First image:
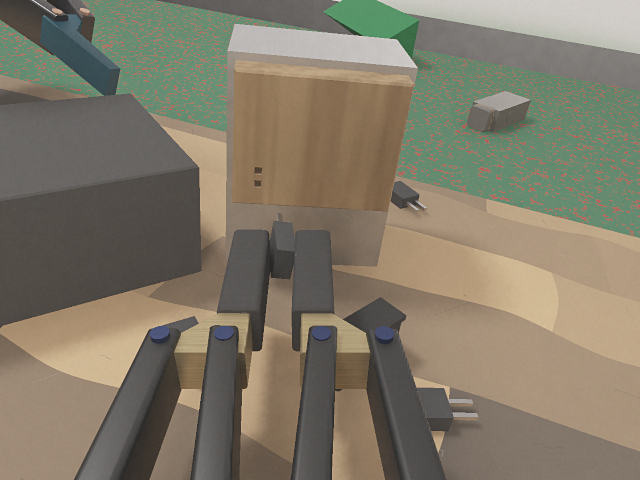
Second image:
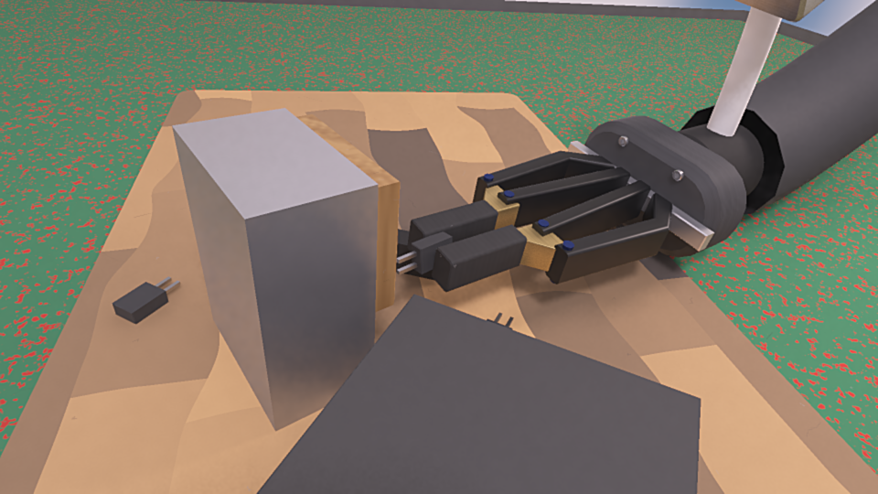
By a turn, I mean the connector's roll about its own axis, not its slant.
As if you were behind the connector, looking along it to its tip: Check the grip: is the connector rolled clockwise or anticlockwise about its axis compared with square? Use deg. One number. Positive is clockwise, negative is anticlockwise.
12

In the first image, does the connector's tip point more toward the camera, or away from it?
away

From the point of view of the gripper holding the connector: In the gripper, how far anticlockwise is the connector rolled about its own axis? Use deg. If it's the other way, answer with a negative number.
-12
